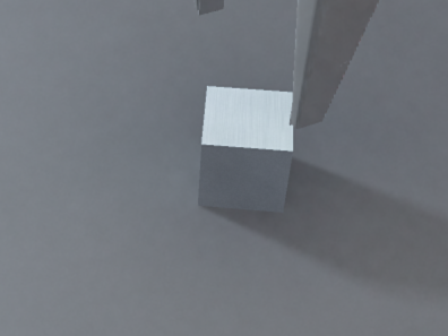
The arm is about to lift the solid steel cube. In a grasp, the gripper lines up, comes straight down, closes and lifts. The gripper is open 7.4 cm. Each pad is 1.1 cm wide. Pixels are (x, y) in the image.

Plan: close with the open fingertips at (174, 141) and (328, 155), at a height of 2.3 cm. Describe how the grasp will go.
It's held firmly, and lifts cleanly.
